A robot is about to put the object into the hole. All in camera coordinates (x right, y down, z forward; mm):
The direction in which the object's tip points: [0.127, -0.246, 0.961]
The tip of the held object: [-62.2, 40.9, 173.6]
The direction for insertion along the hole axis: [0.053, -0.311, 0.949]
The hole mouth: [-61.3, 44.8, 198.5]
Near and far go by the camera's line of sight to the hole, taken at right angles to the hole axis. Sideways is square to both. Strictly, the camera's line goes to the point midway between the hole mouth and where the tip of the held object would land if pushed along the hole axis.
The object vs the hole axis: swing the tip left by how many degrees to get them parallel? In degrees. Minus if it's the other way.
6
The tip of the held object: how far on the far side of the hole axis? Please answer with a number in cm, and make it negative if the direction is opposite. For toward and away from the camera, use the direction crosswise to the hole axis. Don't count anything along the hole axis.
-0.9
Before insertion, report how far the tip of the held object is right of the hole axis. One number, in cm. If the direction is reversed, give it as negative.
-0.6
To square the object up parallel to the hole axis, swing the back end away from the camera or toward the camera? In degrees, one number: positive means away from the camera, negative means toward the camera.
1
